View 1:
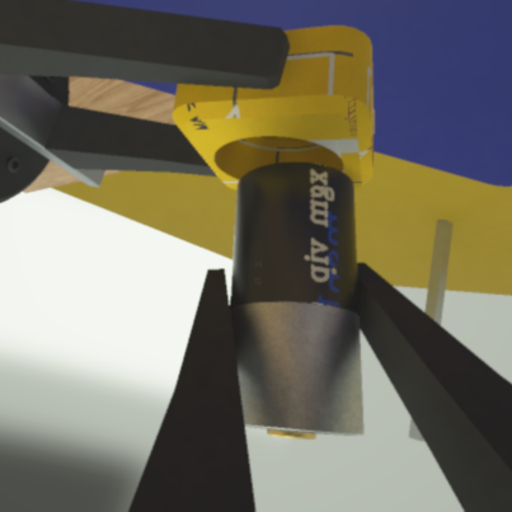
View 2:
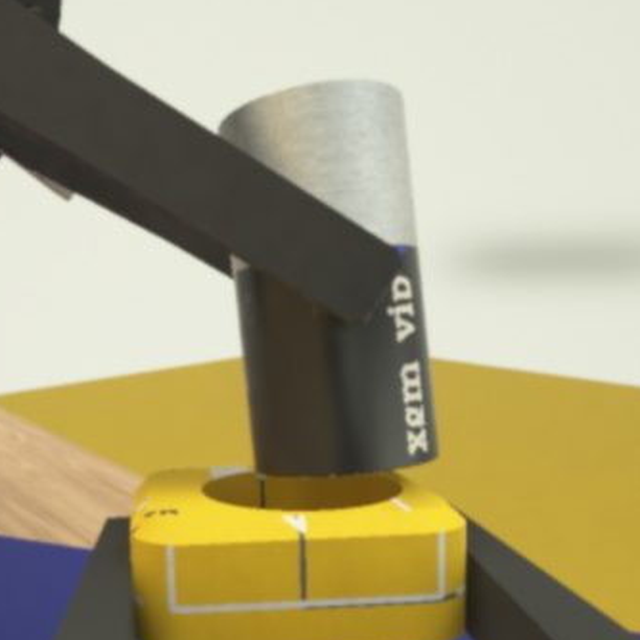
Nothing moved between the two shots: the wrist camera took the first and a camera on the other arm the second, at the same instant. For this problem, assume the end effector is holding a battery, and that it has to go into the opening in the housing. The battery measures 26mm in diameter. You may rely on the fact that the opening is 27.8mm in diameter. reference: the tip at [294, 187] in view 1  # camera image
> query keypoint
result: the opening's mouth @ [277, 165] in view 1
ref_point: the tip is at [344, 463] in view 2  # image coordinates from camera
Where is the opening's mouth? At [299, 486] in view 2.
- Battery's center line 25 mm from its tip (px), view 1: [293, 297]
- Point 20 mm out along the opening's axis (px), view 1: [269, 255]
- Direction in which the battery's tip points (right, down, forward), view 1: [0.08, -0.92, 0.38]
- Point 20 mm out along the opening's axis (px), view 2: [296, 344]
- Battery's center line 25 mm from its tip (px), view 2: [326, 291]
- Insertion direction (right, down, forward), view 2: [0.04, 0.99, 0.10]
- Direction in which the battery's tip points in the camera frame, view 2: [0.11, 0.99, 0.03]
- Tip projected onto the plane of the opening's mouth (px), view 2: [344, 480]
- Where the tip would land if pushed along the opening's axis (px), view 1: [295, 177]
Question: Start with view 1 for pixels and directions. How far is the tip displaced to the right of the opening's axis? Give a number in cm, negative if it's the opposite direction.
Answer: 0.41
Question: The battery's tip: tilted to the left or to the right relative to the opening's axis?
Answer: Left
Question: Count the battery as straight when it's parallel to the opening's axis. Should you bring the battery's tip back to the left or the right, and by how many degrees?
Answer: The right, 3.1°
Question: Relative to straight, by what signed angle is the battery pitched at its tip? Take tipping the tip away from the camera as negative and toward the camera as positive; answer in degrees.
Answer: -4.8°
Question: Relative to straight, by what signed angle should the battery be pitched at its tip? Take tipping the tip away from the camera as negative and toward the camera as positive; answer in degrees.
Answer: +4.8°
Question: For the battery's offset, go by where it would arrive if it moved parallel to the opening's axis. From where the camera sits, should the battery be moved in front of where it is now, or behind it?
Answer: in front
